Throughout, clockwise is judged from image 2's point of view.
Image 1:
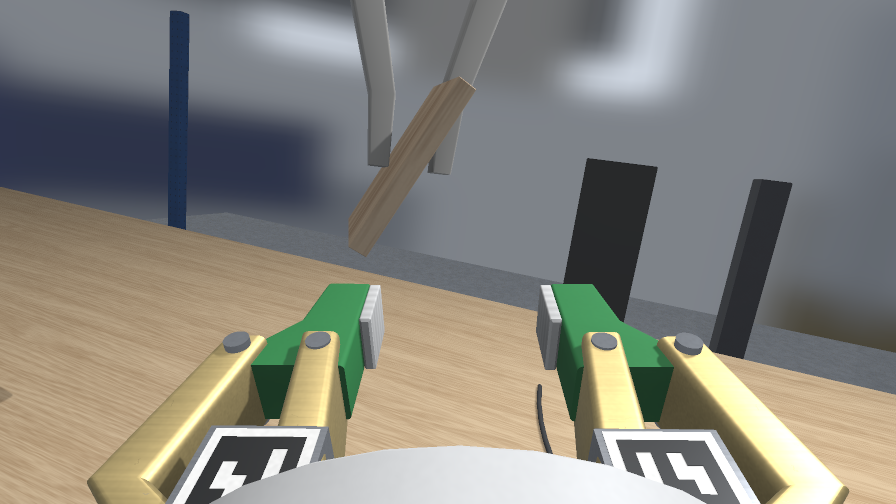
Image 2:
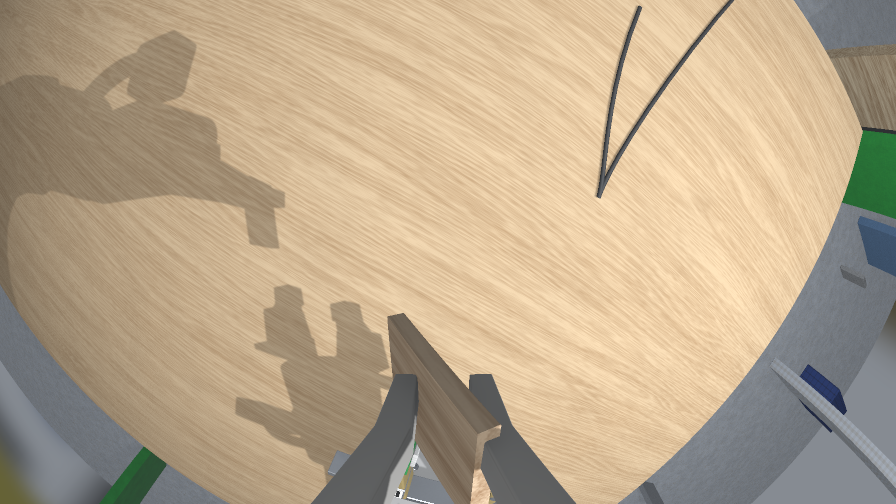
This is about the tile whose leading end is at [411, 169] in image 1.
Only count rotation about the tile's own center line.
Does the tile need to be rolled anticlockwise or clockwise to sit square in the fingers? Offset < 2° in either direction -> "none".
Clockwise
